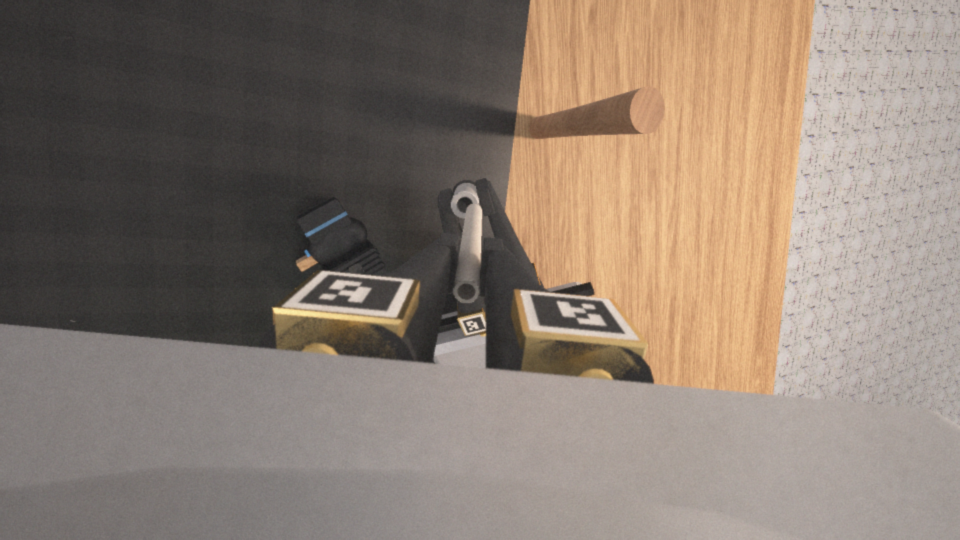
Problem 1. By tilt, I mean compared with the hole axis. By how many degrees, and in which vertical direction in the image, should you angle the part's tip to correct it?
2.4° down
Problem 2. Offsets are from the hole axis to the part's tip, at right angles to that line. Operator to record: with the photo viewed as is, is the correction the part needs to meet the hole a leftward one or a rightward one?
Leftward
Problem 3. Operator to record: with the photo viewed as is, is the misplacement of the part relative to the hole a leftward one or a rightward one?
Rightward
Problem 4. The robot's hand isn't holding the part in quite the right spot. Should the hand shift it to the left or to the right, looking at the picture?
It should shift it to the left.
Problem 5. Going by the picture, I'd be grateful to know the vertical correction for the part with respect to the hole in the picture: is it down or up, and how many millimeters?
Up, 3 mm
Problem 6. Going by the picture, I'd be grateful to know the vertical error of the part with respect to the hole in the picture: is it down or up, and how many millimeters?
Down, 3 mm
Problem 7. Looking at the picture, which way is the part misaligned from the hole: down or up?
Down
